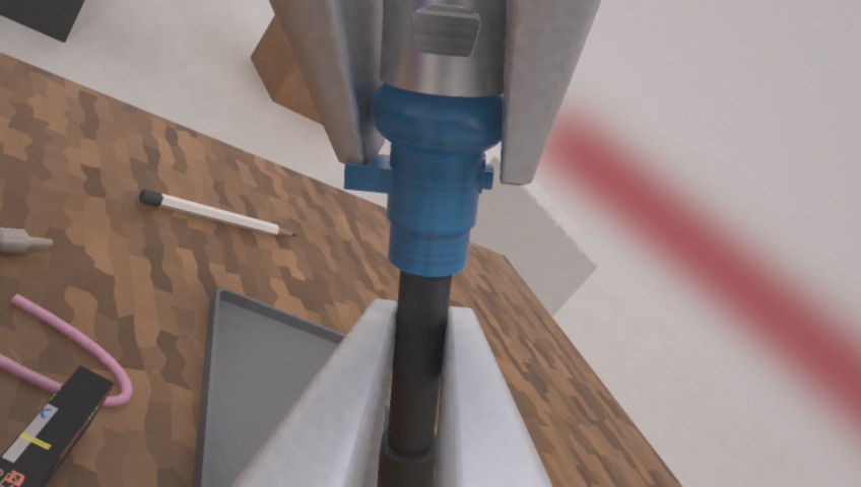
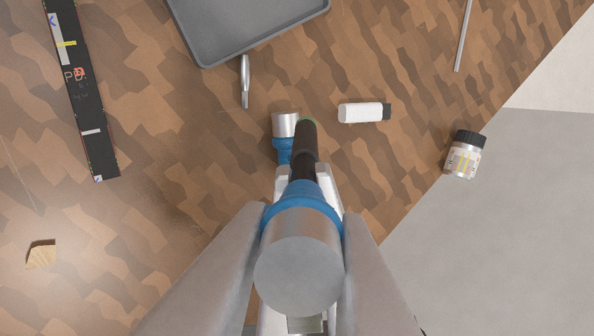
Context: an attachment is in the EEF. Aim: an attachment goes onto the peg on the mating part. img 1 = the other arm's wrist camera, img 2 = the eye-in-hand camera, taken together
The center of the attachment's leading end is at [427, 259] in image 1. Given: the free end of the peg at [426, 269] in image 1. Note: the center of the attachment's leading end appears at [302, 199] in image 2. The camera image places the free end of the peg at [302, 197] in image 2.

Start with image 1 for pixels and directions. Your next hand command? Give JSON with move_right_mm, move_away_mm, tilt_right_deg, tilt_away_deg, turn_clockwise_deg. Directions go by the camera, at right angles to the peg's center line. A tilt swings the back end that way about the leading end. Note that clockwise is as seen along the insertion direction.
{"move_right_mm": 0.0, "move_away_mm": 0.0, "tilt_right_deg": 0, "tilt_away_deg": 0, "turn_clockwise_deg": 0}
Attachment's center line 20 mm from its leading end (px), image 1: [436, 162]
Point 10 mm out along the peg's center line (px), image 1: [430, 223]
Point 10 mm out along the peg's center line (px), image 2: [302, 207]
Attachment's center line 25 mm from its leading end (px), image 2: [301, 228]
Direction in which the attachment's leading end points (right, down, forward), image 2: [0.03, -0.30, 0.96]
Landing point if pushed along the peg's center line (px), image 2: [302, 197]
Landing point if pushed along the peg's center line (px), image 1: [426, 269]
